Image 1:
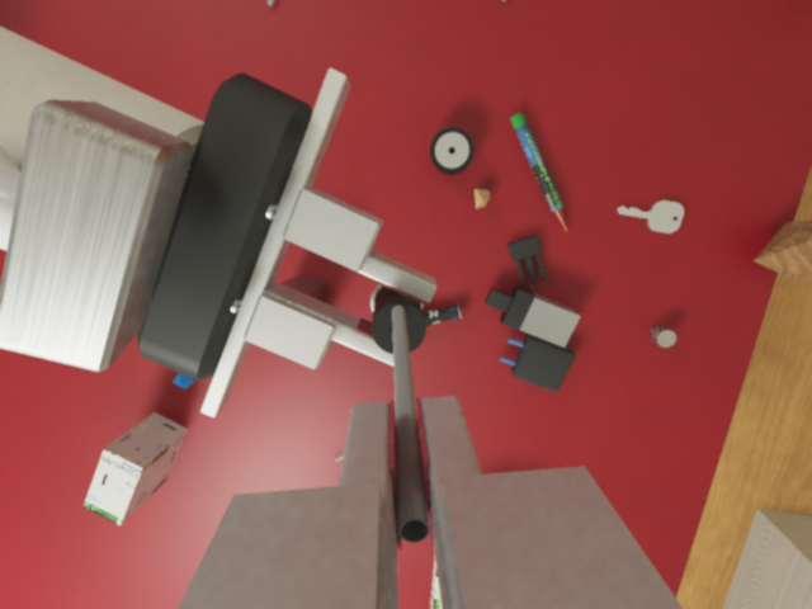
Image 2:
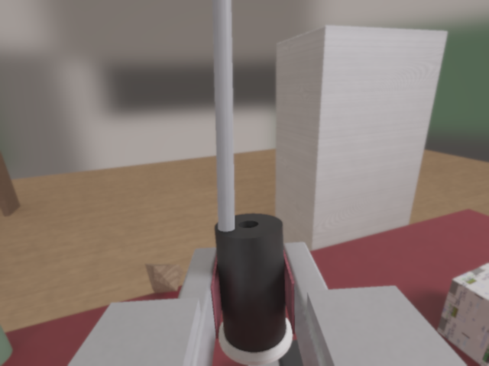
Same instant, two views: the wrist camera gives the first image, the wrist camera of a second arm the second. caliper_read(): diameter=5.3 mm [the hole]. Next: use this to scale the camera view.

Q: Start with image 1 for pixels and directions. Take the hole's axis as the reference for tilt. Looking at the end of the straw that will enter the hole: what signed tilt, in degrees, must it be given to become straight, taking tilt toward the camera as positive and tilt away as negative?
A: -4°
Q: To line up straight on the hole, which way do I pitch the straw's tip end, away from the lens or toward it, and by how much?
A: Away from the lens, 4°
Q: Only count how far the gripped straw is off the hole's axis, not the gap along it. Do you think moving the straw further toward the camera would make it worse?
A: Yes
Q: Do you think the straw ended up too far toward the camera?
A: Yes
